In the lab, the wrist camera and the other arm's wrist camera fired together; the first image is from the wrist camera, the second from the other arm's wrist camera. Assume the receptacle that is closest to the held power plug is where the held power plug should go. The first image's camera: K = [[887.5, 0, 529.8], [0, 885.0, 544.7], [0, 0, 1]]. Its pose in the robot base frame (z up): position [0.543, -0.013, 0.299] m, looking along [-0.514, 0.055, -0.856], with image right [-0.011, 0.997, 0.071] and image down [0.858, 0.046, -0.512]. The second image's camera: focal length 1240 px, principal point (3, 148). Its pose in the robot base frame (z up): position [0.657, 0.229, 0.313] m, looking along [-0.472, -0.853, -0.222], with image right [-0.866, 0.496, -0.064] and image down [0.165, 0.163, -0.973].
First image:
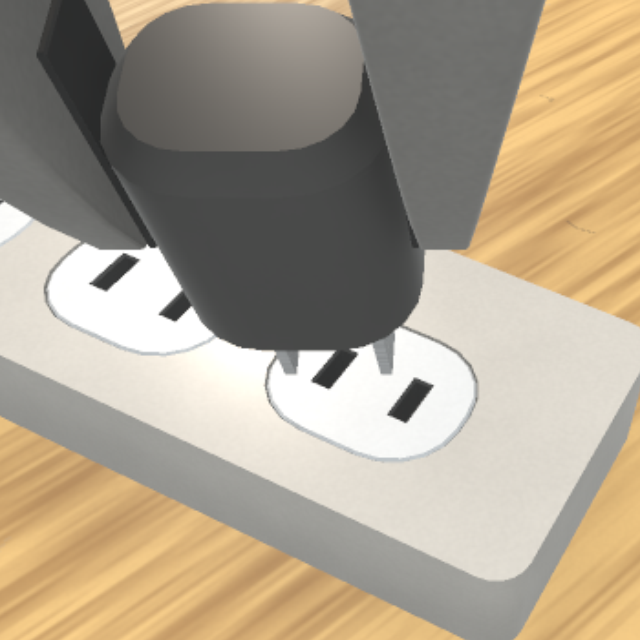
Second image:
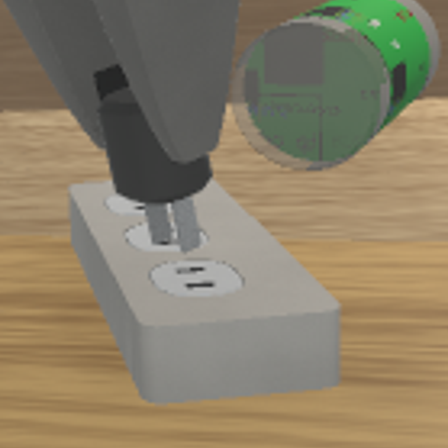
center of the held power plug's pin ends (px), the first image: (341, 356)
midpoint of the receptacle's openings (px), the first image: (372, 383)
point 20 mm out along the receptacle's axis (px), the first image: (359, 277)
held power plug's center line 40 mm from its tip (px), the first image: (255, 112)
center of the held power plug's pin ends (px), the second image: (177, 245)
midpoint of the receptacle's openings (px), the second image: (195, 277)
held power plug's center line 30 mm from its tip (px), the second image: (154, 142)
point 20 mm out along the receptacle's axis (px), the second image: (193, 207)
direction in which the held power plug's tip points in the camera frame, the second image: [0.24, 0.94, 0.24]
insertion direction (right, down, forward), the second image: [0.06, 0.97, 0.22]
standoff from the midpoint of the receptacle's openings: 9.3 mm
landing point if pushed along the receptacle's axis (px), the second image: (178, 277)
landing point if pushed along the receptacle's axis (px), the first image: (348, 400)
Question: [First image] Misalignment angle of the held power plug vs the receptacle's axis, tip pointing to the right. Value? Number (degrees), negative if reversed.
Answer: 6
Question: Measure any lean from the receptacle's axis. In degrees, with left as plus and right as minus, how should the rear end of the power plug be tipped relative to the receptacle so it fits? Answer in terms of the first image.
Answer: -6°
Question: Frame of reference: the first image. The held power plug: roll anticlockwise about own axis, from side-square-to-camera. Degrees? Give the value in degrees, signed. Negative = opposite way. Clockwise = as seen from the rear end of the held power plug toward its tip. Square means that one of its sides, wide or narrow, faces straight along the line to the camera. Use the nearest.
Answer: -21
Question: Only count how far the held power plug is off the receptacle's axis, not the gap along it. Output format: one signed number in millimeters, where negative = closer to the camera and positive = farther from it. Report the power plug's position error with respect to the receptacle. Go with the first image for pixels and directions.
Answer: -2.8
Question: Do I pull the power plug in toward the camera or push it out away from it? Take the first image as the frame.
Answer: Push it out away from the camera, 2.8 mm.
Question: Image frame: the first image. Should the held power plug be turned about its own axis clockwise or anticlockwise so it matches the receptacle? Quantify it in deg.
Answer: clockwise, 26°
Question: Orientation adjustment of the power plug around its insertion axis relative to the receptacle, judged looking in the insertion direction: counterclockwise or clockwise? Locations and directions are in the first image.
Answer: clockwise
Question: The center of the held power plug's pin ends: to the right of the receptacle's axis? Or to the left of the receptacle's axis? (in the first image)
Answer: left
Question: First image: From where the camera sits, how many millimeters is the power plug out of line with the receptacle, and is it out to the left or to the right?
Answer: 3.8 mm, to the left
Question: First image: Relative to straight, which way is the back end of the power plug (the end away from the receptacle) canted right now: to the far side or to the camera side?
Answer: Camera side
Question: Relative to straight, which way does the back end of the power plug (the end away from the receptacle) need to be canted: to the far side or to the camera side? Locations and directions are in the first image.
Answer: Far side
